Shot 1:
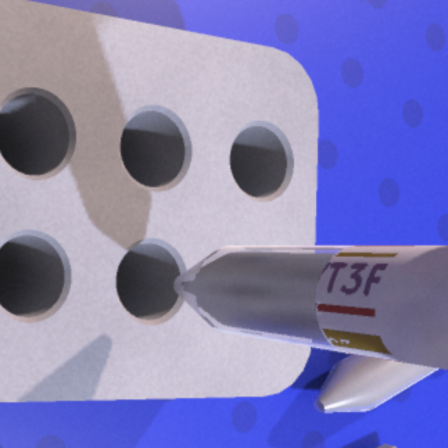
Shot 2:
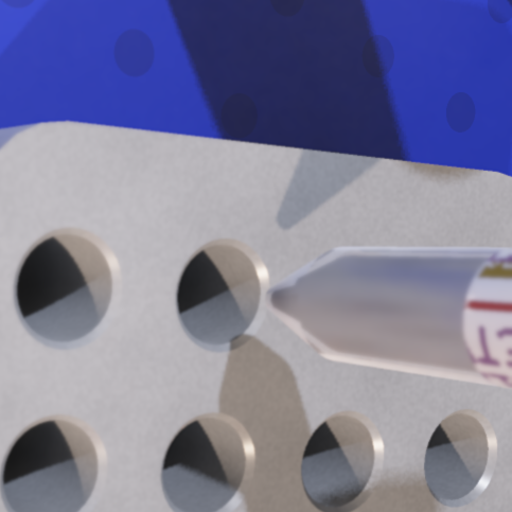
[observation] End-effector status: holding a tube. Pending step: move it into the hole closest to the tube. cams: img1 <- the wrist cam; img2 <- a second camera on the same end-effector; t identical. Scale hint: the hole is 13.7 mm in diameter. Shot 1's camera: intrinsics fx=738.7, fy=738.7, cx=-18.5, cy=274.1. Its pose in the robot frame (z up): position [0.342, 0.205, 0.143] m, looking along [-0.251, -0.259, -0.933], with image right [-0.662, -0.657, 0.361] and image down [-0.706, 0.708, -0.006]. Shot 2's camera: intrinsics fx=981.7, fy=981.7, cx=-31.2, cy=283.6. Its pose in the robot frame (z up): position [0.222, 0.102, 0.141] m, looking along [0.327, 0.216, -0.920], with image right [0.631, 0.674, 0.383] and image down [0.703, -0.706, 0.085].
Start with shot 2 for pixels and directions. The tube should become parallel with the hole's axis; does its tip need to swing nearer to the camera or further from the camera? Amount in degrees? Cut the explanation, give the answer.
1 deg nearer
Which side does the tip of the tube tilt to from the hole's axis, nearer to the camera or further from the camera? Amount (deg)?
1 deg further
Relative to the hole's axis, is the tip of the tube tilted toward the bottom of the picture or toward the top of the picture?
down
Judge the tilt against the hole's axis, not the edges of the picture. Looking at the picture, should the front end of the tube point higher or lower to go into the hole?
higher
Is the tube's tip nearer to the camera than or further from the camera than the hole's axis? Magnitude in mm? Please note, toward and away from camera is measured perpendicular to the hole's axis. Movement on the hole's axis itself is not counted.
0.6 mm further
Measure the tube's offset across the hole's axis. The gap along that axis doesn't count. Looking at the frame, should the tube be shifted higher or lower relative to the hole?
Lower
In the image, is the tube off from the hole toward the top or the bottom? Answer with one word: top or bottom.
top
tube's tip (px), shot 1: (182, 285)
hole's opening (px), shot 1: (151, 281)
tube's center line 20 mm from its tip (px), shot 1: (271, 292)
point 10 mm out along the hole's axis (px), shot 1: (186, 281)
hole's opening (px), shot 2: (223, 295)
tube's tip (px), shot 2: (275, 298)
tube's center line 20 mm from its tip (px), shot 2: (399, 308)
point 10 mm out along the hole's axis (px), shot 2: (273, 303)
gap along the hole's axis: 9.7 mm
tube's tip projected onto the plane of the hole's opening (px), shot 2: (227, 291)
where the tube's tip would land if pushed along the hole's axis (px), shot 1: (148, 284)
